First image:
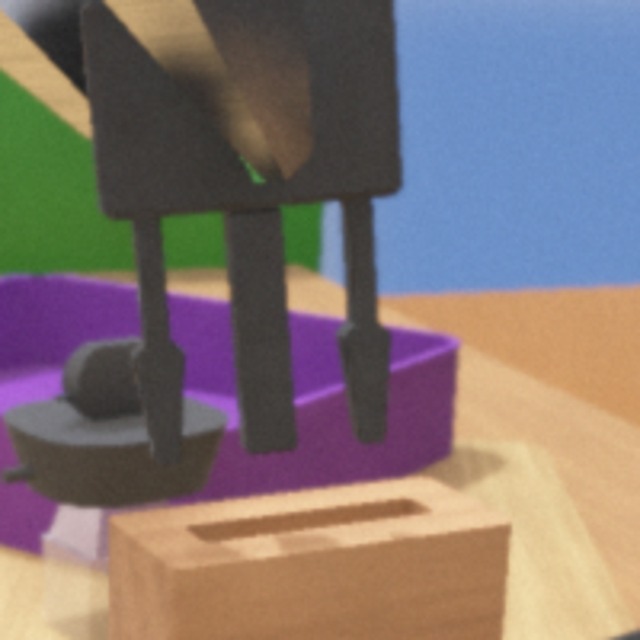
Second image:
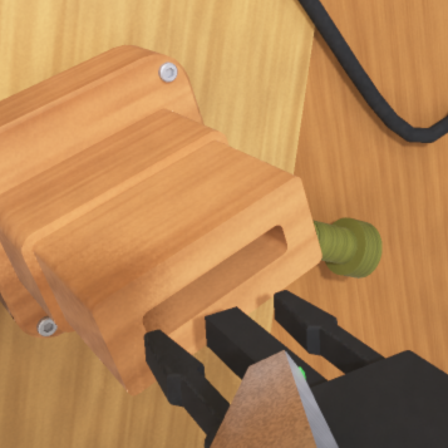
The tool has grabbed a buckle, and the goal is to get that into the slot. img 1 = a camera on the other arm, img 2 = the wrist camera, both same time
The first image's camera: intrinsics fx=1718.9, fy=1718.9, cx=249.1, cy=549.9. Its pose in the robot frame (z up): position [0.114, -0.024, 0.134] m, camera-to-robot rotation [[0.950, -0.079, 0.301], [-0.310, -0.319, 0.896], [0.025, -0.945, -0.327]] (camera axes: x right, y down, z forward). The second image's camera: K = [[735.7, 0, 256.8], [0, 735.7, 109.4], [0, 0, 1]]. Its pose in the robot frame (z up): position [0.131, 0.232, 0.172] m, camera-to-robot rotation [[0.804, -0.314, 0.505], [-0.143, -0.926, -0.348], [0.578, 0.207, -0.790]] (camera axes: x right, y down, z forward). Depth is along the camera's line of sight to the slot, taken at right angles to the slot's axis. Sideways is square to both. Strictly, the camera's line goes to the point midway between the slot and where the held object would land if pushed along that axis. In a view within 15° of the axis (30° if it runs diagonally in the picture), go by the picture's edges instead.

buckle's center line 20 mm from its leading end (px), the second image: (284, 381)
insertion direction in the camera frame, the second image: [-0.58, -0.21, 0.79]
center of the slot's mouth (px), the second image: (219, 281)
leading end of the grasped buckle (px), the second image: (220, 324)
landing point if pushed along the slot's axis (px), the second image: (191, 301)
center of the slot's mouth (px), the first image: (311, 519)
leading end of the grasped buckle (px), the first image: (269, 449)
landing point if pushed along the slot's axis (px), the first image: (266, 525)
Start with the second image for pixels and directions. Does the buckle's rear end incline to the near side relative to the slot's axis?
yes
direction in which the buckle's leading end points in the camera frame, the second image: [-0.50, -0.16, 0.85]
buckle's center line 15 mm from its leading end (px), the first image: (259, 320)
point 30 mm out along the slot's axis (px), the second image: (328, 361)
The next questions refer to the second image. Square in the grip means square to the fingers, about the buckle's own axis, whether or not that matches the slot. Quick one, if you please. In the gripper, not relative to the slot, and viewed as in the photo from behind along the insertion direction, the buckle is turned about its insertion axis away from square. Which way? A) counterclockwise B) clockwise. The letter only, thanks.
B
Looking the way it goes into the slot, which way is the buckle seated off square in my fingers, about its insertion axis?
Clockwise
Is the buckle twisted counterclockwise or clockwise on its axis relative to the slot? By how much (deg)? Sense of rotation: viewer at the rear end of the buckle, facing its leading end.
clockwise, 17°
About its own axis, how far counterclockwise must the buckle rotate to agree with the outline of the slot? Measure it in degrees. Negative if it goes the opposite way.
+17
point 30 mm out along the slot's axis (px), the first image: (321, 267)
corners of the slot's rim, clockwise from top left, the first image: (181, 526), (409, 497), (437, 512), (205, 543)
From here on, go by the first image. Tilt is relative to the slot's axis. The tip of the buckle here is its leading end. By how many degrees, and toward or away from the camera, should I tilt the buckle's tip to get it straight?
3 degrees, away from the camera.
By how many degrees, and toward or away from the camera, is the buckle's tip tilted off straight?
3 degrees, toward the camera.
